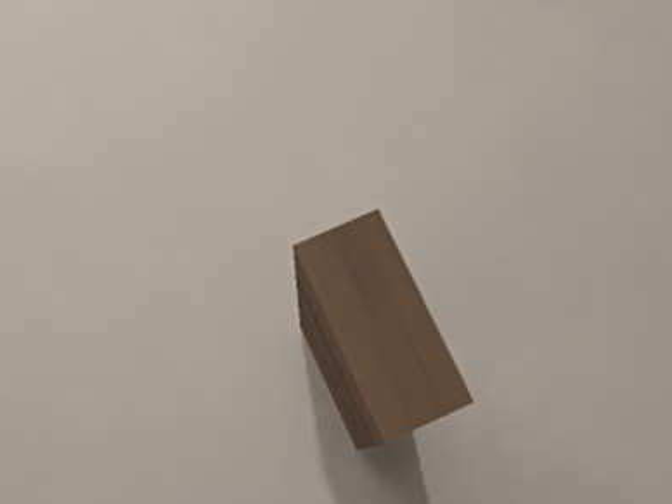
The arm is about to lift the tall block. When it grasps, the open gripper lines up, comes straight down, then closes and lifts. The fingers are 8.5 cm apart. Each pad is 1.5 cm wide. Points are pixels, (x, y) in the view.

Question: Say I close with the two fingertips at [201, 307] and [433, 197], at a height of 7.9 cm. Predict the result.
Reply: It's held firmly, and lifts cleanly.
